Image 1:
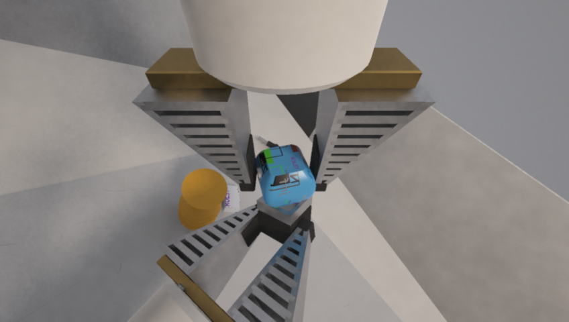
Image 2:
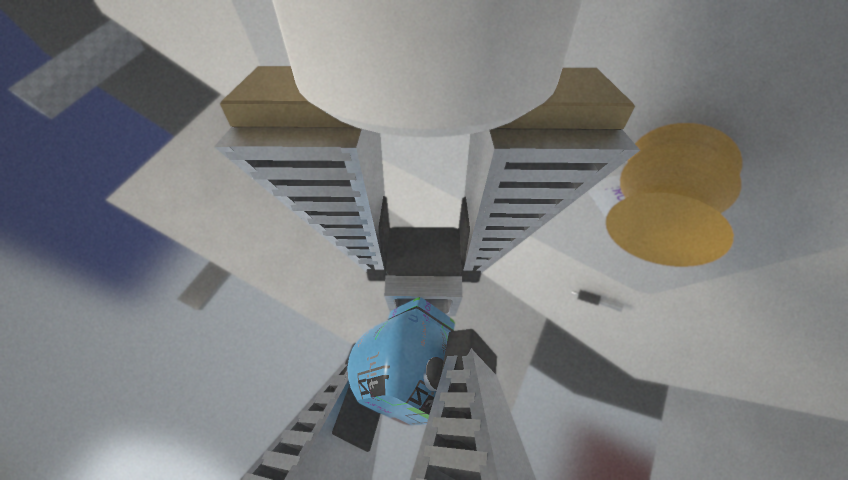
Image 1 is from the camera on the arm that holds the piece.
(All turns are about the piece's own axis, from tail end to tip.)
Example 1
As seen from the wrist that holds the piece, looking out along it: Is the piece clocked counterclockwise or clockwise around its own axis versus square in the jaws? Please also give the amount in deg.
counterclockwise, 15°
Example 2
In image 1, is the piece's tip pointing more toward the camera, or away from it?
away
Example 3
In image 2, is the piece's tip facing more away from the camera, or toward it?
away
